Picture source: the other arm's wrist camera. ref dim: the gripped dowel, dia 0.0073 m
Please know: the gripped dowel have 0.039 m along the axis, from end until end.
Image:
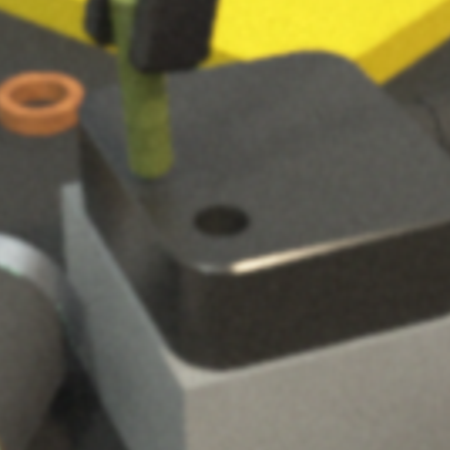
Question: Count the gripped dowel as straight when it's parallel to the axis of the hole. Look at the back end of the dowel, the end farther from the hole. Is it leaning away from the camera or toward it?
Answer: Toward it

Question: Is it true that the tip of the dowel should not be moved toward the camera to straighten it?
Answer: No

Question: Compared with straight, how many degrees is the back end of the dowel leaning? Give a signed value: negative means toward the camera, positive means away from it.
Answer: -14.5°

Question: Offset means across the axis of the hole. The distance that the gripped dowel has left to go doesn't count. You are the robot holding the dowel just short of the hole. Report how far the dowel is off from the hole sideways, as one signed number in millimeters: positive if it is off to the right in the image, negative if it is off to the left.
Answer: -11 mm

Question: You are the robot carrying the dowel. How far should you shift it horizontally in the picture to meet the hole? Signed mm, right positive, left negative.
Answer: +11 mm

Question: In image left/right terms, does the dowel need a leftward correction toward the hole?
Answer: No

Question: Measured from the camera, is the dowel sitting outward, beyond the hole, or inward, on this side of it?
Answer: Outward

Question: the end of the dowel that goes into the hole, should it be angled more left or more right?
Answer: left

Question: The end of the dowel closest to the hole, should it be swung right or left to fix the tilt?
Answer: It should be swung left.

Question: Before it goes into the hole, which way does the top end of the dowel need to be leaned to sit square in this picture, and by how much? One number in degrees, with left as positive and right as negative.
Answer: -2.3°
